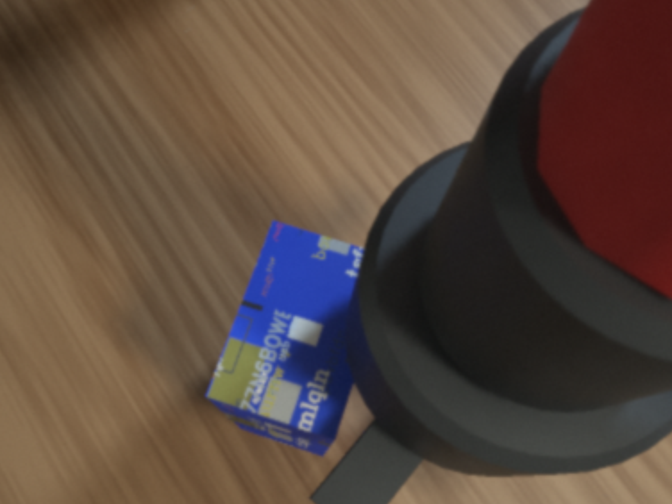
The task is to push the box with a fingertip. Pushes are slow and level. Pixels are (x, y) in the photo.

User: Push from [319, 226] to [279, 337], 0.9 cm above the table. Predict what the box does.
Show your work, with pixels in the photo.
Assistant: In the photo, it goes mostly down.
The center of mass is at [302, 360]. Projected to the push's height, it's at [302, 378].
The push's line passes left of the center of mass.
Pushing down, left of the center of mass, turns it counterclockwise.
Answer: It slides, and turns counterclockwise by about 40° (seen from above).
